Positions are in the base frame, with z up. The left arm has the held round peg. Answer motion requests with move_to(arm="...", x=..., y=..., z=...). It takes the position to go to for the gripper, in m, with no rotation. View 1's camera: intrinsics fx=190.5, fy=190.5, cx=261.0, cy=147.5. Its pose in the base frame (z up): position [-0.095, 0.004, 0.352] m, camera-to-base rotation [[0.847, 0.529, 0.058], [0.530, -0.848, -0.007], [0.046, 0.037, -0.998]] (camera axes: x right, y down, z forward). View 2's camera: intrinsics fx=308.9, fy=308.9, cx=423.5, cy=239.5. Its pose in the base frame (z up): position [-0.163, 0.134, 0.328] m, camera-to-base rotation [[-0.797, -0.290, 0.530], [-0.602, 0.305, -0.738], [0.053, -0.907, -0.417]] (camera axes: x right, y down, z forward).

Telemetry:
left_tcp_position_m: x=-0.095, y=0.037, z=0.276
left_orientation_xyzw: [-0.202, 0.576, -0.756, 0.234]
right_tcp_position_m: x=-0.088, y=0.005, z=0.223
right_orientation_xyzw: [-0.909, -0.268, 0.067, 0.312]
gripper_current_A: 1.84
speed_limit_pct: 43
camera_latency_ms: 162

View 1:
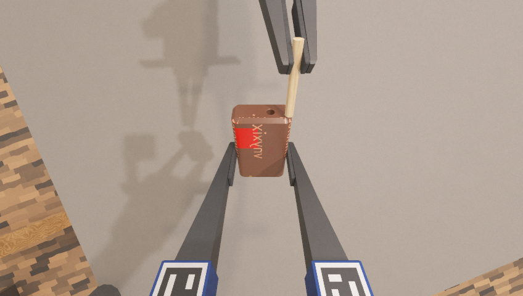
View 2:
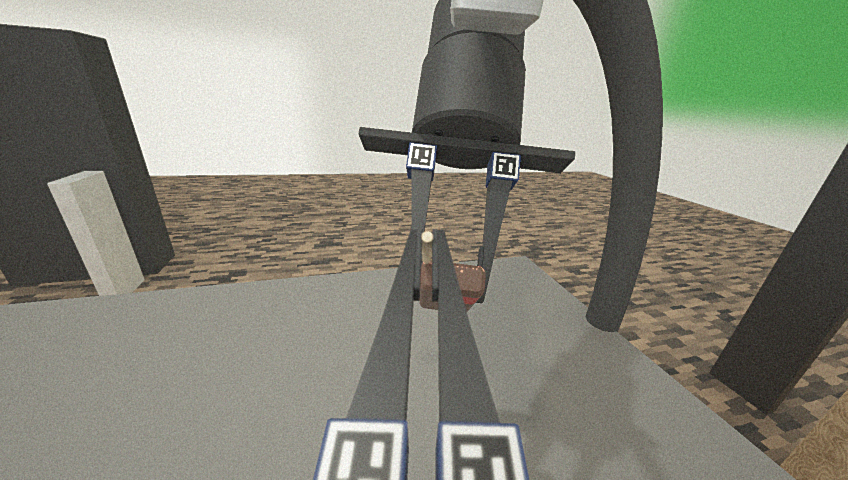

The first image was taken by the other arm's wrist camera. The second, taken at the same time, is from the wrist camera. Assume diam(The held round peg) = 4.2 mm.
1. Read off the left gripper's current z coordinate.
0.276

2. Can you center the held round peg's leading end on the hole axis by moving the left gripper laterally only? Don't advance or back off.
move_to(arm="left", x=-0.105, y=0.036, z=0.272)

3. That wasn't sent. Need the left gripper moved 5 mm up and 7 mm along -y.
move_to(arm="left", x=-0.095, y=0.030, z=0.281)

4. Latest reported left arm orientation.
[-0.202, 0.576, -0.756, 0.234]
